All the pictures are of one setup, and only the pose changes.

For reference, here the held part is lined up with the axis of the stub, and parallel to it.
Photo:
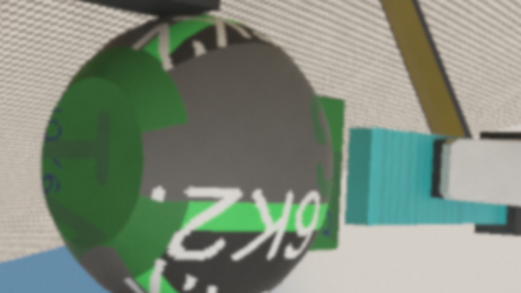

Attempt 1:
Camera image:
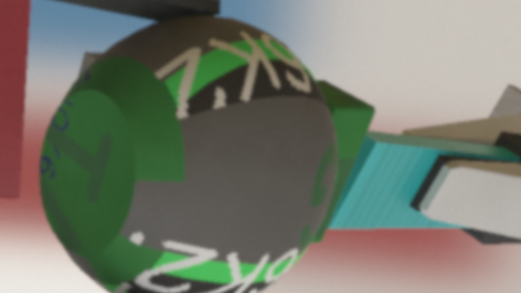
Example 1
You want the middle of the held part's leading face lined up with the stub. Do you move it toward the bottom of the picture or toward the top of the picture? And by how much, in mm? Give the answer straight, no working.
down, 2.9 mm
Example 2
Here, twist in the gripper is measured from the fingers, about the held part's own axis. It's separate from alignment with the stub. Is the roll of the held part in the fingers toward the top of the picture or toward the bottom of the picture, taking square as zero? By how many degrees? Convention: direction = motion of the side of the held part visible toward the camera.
down, 26 degrees
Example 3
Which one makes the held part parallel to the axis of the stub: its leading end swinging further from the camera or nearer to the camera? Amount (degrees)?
further, 2 degrees
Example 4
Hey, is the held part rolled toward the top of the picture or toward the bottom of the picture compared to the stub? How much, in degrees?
up, 4 degrees
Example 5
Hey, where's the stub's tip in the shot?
(342, 179)
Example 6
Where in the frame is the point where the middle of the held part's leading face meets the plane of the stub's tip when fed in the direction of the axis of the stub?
(354, 164)
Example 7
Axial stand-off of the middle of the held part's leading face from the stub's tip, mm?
10.5 mm

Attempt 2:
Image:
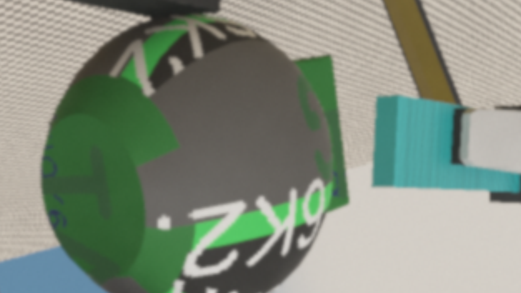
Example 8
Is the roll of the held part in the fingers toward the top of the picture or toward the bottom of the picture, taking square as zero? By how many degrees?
up, 3 degrees
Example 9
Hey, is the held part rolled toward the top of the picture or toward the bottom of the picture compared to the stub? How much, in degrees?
up, 3 degrees
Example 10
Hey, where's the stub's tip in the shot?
(384, 141)
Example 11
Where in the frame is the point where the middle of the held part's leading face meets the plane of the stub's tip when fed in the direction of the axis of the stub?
(401, 142)
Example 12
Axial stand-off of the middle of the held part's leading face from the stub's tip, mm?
31.9 mm

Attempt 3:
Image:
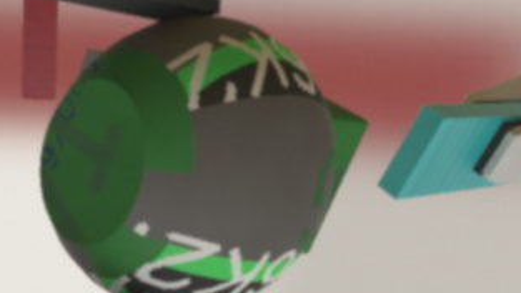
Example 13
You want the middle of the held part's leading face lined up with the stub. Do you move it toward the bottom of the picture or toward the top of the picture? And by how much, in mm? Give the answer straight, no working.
up, 2.3 mm
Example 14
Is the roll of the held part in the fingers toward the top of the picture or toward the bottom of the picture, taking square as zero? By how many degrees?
down, 26 degrees
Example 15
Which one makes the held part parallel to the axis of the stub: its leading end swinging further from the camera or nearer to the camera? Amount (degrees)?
nearer, 3 degrees
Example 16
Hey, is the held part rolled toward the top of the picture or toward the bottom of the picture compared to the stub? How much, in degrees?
up, 8 degrees
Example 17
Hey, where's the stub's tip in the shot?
(409, 153)
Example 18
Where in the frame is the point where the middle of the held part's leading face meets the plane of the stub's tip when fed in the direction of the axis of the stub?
(389, 166)
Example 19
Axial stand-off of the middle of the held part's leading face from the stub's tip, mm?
24.9 mm

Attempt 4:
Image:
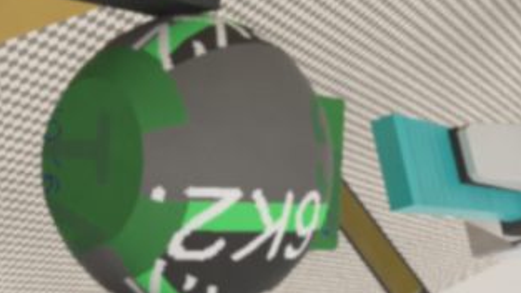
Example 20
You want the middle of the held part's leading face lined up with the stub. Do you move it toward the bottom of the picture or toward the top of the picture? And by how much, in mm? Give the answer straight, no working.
up, 4.2 mm
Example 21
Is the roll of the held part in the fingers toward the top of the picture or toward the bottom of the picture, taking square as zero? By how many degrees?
0 degrees
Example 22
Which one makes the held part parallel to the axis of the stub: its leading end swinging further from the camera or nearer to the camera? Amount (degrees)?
further, 2 degrees
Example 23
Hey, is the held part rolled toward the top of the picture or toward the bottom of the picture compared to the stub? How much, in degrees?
down, 18 degrees
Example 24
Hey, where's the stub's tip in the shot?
(391, 162)
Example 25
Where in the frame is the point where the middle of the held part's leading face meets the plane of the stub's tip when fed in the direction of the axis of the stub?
(375, 181)
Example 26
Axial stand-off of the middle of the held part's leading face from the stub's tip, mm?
23.6 mm
